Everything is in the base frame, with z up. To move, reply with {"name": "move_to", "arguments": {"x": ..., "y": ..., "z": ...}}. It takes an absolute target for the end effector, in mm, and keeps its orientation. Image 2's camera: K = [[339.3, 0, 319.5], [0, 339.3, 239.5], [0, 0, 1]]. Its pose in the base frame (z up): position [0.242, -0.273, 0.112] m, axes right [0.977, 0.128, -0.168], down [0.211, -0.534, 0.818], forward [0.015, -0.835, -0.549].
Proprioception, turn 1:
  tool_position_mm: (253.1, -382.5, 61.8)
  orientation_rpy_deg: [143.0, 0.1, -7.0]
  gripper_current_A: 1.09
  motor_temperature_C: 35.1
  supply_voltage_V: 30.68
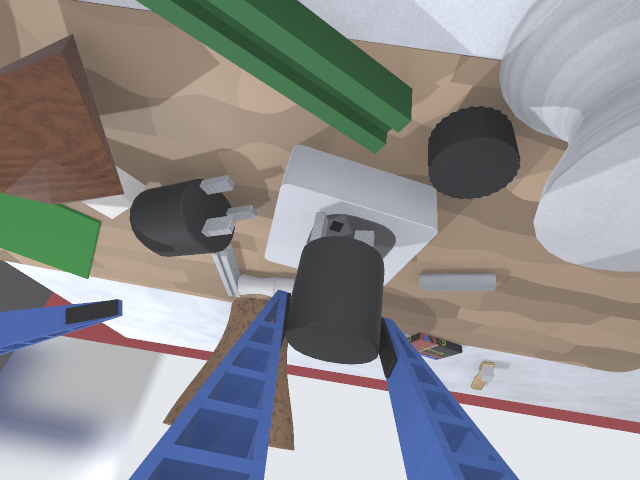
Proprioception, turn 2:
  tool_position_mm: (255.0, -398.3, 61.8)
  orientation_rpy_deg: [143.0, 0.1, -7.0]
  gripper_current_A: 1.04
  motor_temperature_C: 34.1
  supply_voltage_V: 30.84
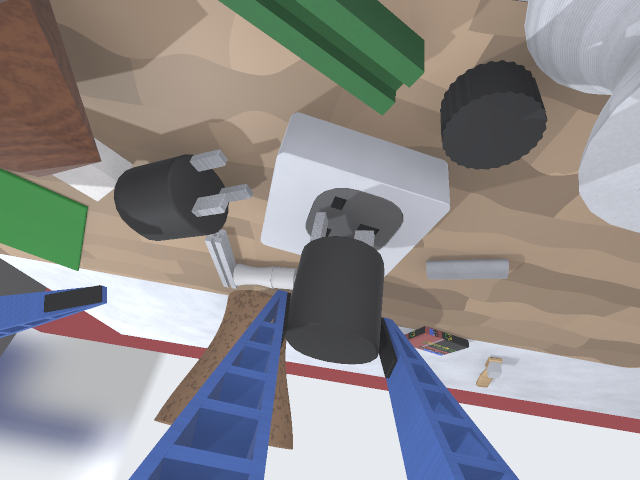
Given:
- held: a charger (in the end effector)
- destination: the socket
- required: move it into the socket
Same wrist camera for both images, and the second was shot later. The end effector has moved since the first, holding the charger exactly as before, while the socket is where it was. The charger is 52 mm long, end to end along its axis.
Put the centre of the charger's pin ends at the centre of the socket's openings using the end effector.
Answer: {"name": "move_to", "arguments": {"x": 255.6, "y": -393.6, "z": 60.8}}
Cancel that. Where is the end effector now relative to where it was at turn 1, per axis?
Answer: (1.9, -15.8, 0.0)
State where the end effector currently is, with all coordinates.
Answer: (255.0, -398.3, 61.8)
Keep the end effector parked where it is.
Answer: {"name": "move_to", "arguments": {"x": 255.0, "y": -398.3, "z": 61.8}}
